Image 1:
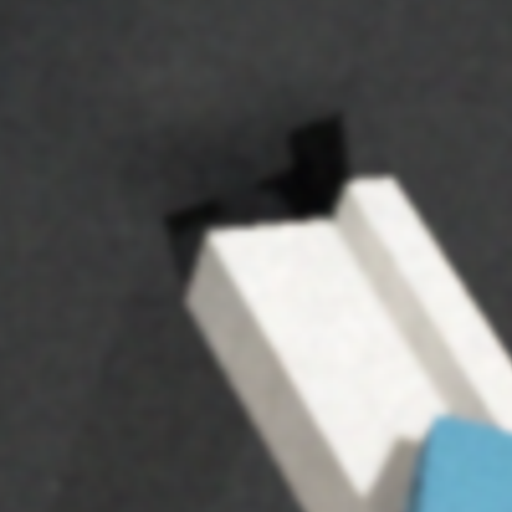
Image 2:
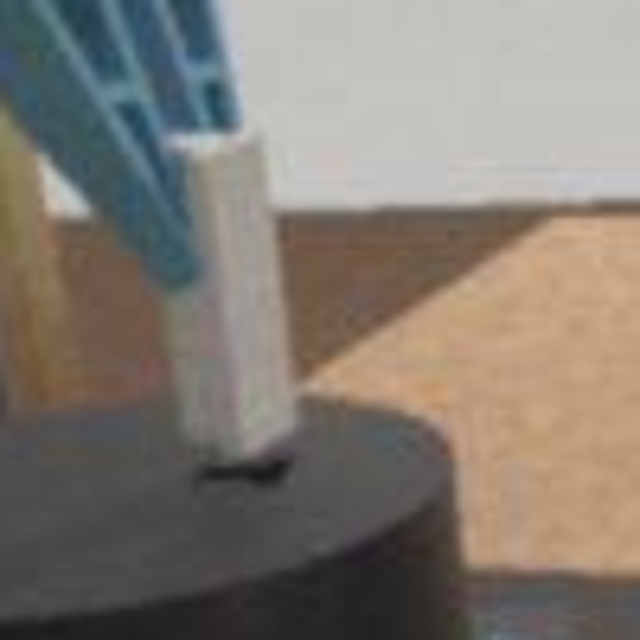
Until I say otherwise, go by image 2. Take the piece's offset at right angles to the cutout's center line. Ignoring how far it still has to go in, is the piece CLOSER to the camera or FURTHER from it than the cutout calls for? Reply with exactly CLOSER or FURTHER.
FURTHER
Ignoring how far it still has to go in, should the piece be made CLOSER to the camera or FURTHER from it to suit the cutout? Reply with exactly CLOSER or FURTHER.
CLOSER
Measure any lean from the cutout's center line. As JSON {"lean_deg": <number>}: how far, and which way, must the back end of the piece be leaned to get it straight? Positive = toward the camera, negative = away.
{"lean_deg": -5}
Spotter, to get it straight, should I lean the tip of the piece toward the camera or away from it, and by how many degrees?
Toward the camera, 5°
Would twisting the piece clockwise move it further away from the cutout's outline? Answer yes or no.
Yes
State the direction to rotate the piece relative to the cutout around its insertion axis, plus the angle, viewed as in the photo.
counterclockwise, 23°
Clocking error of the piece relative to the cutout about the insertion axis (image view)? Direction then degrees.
CW 23 deg
